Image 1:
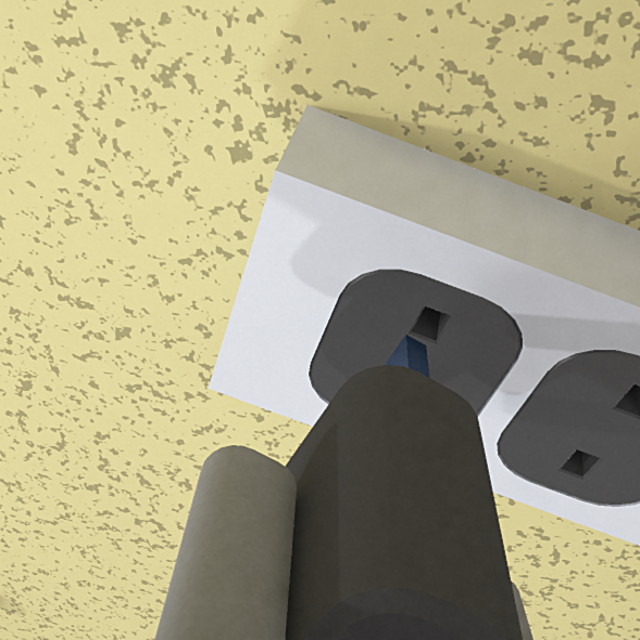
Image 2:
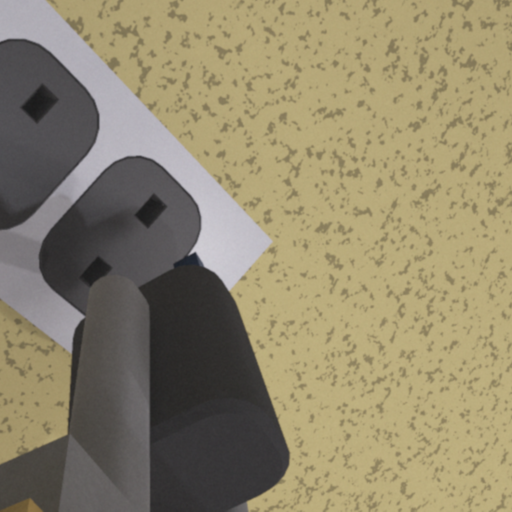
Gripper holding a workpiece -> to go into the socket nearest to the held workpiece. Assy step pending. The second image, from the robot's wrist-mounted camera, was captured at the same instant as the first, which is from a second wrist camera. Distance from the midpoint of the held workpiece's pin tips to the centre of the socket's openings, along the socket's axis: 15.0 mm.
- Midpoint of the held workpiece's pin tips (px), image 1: (371,399)
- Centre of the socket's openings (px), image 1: (409,361)
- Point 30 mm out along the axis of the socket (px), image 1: (383,494)
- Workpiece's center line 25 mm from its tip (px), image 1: (370,492)
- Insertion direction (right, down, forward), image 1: [0.21, -0.62, 0.75]
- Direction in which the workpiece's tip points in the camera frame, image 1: [0.04, -0.38, 0.93]
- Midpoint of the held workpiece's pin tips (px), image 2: (149,283)
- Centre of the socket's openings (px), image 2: (123,241)
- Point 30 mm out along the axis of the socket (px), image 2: (166,276)
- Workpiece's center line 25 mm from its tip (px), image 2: (157,342)
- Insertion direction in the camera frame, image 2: [-0.33, -0.25, 0.91]
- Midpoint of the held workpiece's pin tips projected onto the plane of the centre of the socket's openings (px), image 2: (129,266)
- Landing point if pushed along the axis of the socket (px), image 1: (385,338)
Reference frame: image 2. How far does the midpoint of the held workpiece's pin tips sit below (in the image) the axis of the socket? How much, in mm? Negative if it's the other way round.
7.0
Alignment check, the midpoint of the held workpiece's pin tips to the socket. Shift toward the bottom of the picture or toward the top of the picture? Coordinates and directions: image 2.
Up
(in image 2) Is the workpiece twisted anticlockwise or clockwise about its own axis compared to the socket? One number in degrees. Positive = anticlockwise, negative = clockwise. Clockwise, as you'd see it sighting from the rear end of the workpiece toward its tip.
-12
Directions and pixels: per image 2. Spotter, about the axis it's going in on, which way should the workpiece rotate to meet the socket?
Counterclockwise
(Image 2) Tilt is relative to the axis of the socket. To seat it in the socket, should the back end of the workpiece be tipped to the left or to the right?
right
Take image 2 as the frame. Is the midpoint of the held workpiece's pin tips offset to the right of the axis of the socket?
Yes
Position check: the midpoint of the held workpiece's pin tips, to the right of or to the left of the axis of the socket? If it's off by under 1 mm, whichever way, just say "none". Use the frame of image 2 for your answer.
Right
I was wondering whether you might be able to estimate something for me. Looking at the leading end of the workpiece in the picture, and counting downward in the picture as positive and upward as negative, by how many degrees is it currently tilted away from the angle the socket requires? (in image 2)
-11°
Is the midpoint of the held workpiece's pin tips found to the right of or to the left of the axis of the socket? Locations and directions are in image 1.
Left
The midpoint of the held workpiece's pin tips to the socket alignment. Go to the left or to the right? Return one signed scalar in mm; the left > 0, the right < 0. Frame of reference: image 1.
-5.3
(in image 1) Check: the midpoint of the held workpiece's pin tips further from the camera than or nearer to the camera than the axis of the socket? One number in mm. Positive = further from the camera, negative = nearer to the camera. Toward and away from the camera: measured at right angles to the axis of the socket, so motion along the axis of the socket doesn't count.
-4.8
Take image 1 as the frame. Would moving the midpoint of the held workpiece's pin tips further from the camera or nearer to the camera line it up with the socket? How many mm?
4.8 mm further
